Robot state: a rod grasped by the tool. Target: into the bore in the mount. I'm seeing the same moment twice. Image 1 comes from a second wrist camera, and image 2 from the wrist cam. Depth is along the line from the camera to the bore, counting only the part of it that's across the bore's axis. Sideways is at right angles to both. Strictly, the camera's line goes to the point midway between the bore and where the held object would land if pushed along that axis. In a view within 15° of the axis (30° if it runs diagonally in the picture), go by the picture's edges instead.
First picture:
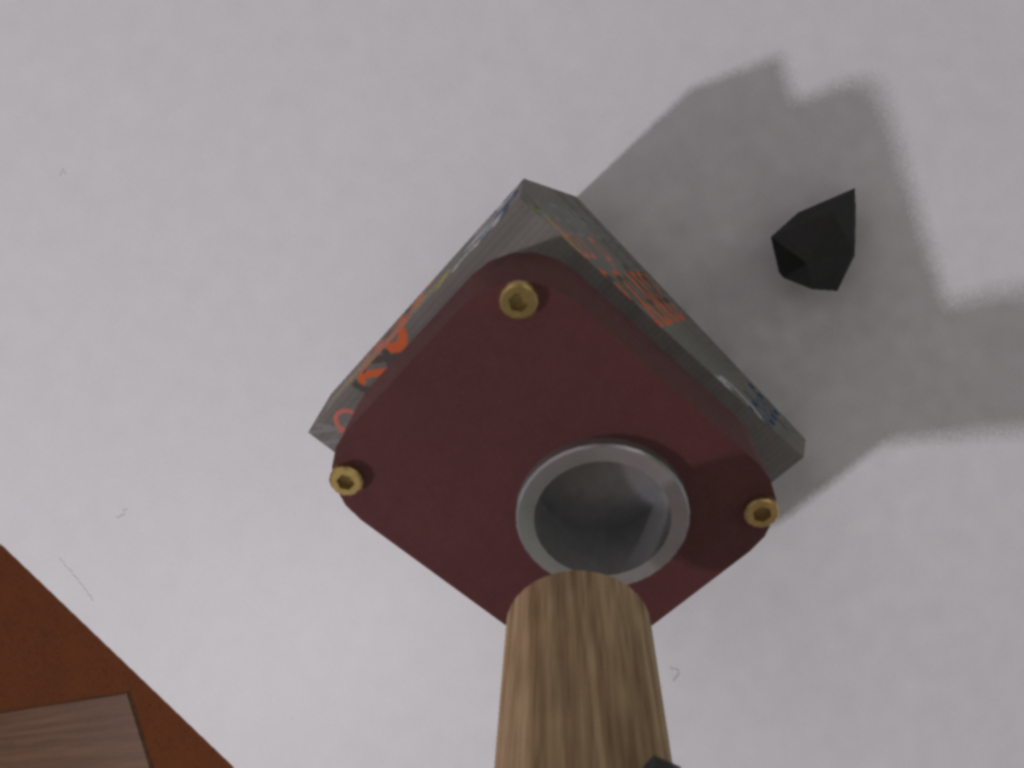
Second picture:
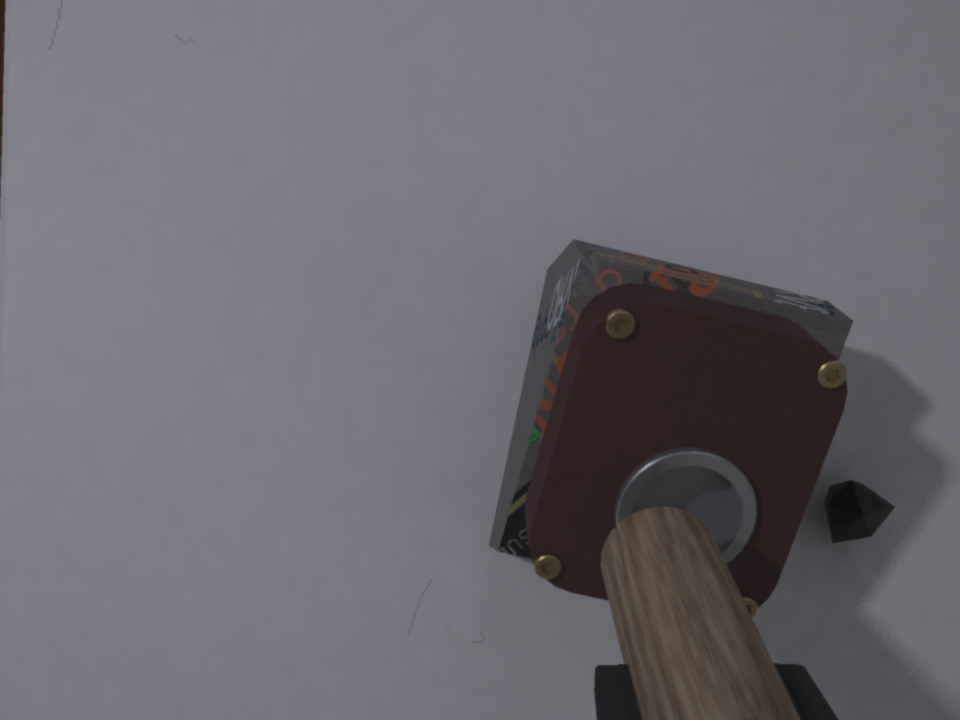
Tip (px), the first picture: (578, 628)
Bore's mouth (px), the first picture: (602, 520)
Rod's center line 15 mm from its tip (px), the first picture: (580, 707)
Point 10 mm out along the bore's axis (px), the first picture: (605, 557)
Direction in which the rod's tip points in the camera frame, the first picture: [0.05, -0.42, 0.90]
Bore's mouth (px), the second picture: (686, 517)
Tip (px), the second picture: (658, 559)
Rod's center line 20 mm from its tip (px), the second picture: (679, 618)
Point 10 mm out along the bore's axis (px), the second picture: (697, 540)
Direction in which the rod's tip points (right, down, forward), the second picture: [-0.01, -0.31, 0.95]
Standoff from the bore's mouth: 17.3 mm
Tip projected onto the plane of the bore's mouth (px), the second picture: (643, 517)
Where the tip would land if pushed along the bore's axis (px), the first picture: (575, 557)
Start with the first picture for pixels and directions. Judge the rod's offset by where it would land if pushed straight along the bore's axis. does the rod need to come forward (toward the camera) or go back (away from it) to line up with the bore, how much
forward, 7.4 mm
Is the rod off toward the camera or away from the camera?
away from the camera
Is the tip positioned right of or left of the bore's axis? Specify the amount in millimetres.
4.9 mm left
